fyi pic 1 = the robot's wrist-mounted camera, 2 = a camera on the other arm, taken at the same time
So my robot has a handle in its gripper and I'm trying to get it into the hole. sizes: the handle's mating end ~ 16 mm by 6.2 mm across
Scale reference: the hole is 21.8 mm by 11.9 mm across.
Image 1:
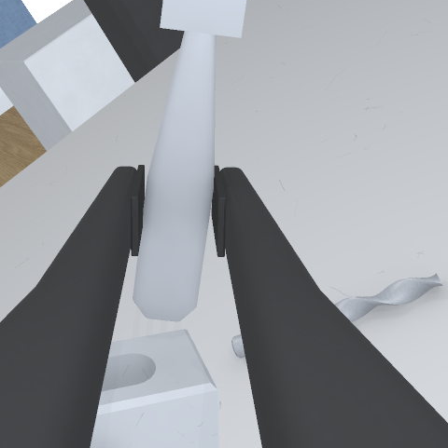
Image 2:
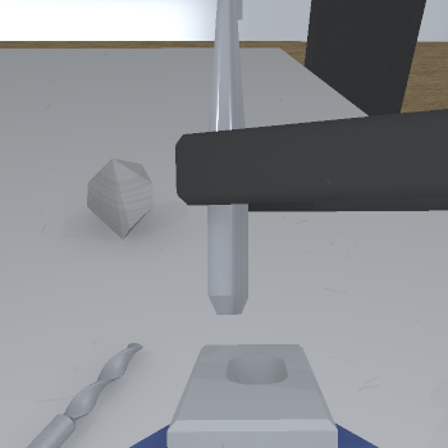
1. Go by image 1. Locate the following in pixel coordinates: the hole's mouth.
(110, 372)

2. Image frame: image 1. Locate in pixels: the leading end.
(162, 316)

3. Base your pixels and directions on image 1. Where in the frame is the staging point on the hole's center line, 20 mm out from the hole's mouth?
(105, 295)

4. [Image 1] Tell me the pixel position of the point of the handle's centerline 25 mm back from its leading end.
(175, 221)

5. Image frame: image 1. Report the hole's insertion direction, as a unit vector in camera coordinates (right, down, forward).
[0.03, 0.98, 0.21]

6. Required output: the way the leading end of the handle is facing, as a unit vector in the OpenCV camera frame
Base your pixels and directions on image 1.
[-0.12, 0.98, 0.17]

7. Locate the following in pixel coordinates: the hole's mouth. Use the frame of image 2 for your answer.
(256, 368)

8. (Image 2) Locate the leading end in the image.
(229, 314)

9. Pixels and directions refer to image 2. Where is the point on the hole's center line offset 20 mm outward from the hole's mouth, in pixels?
(256, 268)

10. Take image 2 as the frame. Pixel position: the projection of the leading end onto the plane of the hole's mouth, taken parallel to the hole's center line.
(229, 351)

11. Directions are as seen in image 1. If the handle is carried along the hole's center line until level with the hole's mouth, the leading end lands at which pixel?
(164, 347)

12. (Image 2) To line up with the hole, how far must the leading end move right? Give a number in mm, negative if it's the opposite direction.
5.7

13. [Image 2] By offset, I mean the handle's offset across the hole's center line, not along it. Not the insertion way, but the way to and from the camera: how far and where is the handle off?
14.6 mm too far from the camera

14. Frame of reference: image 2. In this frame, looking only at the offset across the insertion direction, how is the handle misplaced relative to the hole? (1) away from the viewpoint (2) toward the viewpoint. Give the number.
1

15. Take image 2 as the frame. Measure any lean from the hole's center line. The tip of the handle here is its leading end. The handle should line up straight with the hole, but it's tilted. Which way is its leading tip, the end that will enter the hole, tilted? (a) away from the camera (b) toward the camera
b

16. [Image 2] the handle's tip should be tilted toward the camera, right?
no

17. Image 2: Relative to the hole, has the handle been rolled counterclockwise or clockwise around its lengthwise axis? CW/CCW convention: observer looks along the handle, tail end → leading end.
Clockwise

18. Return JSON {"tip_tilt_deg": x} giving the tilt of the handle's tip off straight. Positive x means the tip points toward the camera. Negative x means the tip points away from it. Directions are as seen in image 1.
{"tip_tilt_deg": 2}

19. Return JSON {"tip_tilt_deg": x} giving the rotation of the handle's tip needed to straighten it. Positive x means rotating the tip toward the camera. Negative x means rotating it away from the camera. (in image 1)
{"tip_tilt_deg": -2}
